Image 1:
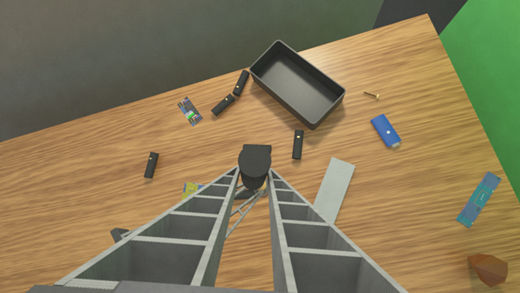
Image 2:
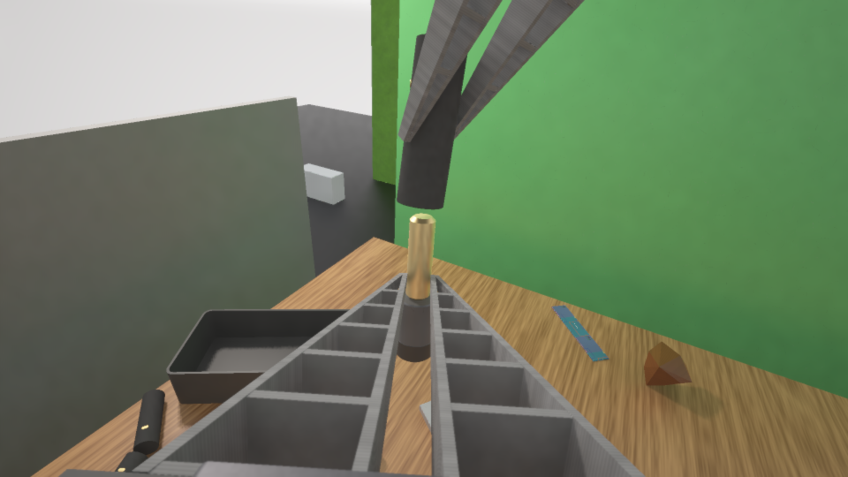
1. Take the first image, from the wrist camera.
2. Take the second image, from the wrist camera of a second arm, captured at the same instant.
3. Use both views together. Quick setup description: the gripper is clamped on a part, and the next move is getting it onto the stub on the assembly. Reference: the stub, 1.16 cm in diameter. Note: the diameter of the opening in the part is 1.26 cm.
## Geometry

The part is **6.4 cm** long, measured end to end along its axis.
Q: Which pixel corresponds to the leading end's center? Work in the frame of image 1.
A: x=253, y=178
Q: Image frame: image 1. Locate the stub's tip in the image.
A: x=258, y=178
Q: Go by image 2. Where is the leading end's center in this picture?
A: x=419, y=203
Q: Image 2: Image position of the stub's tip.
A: x=423, y=216
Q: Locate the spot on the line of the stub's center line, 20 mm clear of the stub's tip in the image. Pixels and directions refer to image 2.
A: x=426, y=171
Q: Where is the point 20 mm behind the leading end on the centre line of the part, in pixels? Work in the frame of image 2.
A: x=426, y=156
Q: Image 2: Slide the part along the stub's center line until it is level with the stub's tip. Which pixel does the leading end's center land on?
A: x=419, y=218
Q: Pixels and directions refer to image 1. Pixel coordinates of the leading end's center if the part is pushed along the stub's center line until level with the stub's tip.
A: x=253, y=179
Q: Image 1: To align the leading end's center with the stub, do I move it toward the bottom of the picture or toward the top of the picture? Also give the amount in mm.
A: 0.8 mm up
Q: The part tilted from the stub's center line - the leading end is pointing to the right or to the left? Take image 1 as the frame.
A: left
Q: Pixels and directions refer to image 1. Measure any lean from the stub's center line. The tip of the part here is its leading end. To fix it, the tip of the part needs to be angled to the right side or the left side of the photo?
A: It needs to be angled to the right side.
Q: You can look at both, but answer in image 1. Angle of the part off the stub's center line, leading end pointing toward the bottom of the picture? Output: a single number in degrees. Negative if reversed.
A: -1
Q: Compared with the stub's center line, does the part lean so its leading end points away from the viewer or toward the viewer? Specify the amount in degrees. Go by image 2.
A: 4° toward
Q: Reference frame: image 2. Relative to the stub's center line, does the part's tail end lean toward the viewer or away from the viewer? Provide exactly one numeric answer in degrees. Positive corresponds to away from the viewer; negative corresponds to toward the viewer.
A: 4
